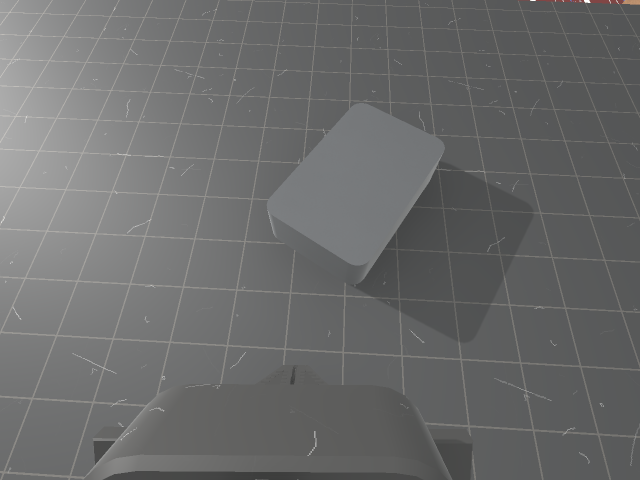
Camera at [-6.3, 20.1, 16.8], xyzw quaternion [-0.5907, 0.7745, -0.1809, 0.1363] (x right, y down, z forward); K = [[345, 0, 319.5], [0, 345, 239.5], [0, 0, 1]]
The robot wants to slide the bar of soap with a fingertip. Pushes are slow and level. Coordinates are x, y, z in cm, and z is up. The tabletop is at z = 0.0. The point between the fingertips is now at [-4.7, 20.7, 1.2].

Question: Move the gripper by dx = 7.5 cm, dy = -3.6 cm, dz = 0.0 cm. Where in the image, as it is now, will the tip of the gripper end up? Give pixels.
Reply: [329, 208]

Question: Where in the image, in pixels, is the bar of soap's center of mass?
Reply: [357, 188]

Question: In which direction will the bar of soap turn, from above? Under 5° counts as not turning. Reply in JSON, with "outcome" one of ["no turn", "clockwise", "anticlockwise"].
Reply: {"outcome": "clockwise"}
